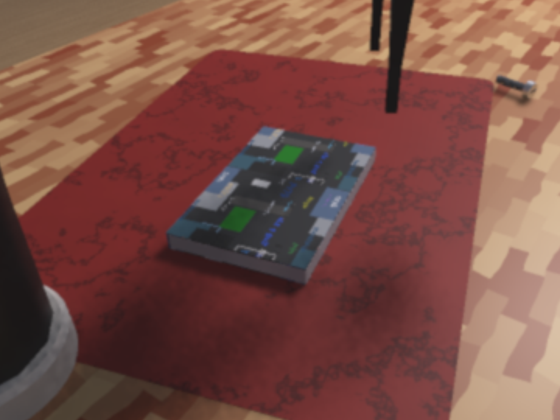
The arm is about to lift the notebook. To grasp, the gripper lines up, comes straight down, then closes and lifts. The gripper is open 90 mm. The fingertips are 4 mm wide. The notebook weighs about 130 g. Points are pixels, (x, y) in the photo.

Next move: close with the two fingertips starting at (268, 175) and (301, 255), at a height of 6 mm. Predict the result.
A finger hits the notebook on the way in.
